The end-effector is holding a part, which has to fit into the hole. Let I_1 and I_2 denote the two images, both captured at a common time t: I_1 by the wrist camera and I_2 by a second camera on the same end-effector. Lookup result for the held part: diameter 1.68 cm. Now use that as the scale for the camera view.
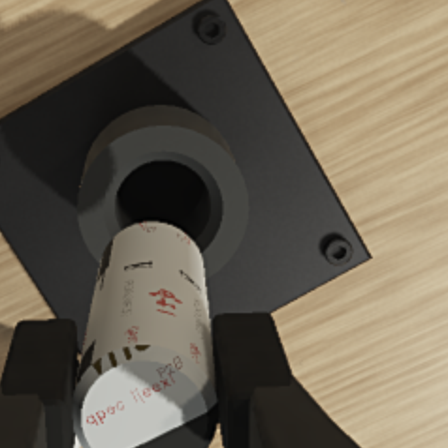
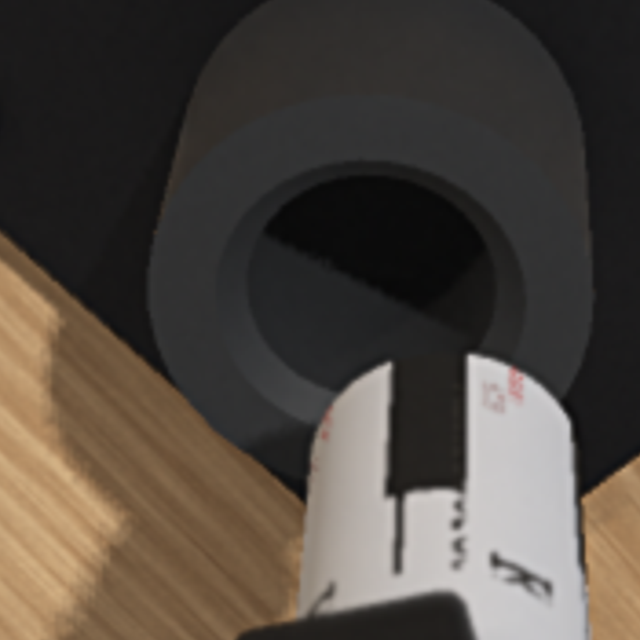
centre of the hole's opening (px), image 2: [370, 303]
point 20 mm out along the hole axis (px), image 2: [355, 459]
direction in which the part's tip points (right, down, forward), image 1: [0.03, -0.23, 0.97]
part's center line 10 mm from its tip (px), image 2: [444, 550]
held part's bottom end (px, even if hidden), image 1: [151, 269]
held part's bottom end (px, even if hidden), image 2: [445, 456]
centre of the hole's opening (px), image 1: [163, 209]
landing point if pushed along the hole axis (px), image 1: [150, 237]
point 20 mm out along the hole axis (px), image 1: [166, 243]
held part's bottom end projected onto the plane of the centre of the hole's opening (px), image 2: [451, 320]

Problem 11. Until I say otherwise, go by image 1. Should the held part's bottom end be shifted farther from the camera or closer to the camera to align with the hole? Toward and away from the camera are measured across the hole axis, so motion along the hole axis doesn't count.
closer

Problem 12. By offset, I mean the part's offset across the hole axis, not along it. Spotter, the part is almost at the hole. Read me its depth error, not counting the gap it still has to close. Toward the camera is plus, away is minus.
-4.9 mm
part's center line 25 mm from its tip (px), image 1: [149, 328]
